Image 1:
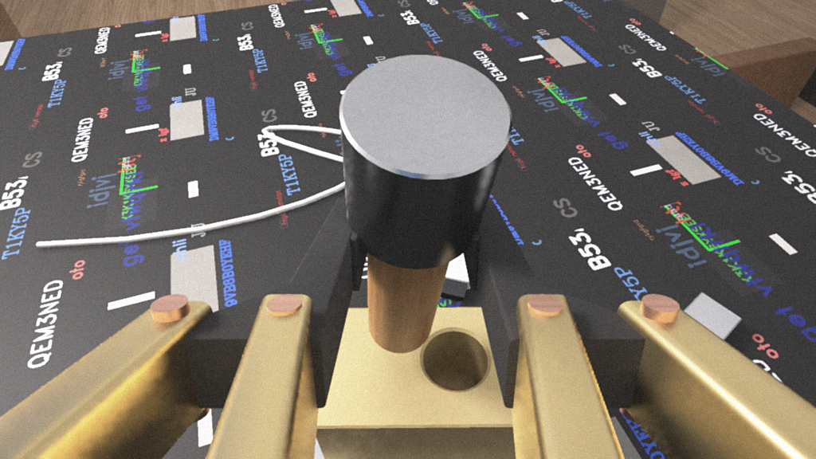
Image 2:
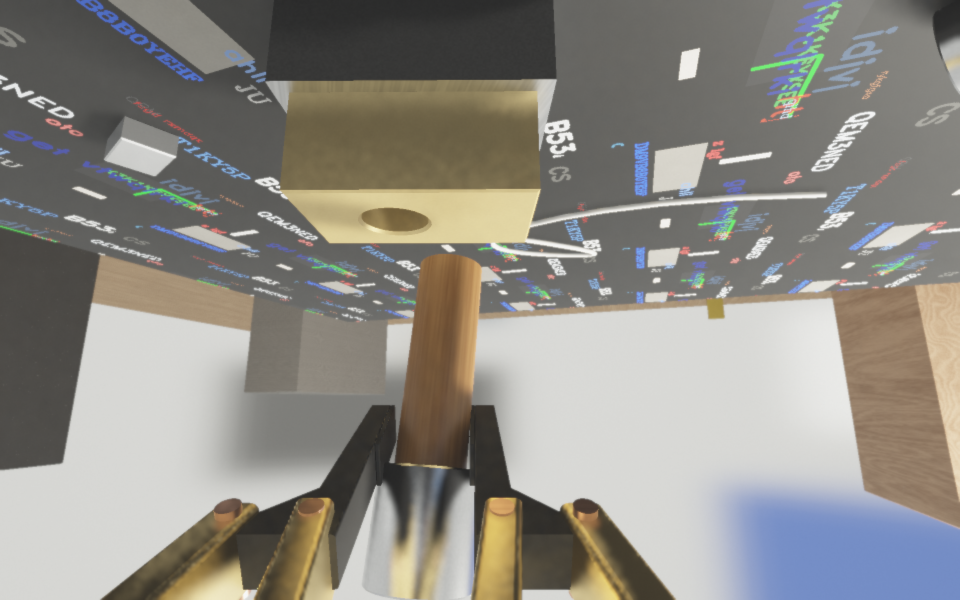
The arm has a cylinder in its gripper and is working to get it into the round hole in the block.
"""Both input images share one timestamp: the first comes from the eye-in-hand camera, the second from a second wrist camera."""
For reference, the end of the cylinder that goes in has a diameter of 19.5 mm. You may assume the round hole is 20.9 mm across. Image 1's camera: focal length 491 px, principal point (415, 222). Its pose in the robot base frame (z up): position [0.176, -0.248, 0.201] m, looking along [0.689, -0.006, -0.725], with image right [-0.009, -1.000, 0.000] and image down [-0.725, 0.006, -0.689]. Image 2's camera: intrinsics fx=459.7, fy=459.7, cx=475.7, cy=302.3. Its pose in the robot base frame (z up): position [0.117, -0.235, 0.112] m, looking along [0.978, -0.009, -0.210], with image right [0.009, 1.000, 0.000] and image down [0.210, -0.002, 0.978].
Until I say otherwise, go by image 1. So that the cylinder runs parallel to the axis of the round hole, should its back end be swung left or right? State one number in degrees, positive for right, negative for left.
-5

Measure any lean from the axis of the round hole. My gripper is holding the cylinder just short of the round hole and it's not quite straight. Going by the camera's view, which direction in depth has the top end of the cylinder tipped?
Toward the camera

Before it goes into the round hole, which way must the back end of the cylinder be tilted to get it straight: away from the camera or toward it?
The back end must be tilted 10° away from the camera.

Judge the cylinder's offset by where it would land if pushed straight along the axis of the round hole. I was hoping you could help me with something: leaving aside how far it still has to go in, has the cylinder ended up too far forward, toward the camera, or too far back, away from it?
back

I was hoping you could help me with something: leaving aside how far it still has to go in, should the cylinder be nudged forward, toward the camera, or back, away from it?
forward
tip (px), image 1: (400, 322)
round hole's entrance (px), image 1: (455, 358)
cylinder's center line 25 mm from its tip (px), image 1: (404, 286)
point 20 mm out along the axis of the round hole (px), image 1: (459, 324)
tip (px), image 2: (451, 268)
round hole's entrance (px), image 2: (395, 222)
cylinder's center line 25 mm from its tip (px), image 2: (443, 343)
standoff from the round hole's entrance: 13.6 mm
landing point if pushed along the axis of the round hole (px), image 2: (451, 228)
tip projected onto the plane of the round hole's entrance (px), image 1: (401, 344)
